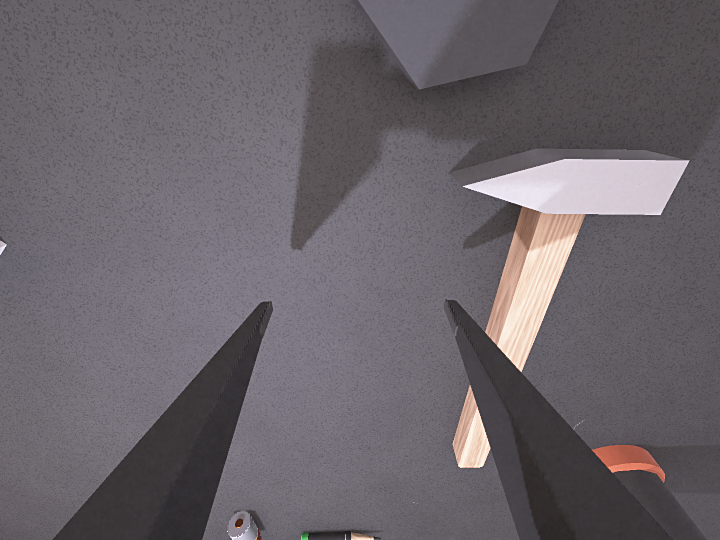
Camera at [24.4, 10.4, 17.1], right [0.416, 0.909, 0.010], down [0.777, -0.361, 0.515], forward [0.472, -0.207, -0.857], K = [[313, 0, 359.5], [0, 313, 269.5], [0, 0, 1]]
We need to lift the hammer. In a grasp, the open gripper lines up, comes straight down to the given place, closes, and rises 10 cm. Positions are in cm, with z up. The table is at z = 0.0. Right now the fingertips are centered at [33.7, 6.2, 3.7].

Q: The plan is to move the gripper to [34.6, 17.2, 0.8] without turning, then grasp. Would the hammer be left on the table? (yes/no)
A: no

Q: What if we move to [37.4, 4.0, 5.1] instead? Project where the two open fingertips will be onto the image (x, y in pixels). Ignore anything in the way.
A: [268, 380] and [431, 378]

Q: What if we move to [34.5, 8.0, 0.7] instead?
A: [315, 274] and [464, 273]

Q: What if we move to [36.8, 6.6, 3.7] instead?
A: [306, 342] and [465, 340]
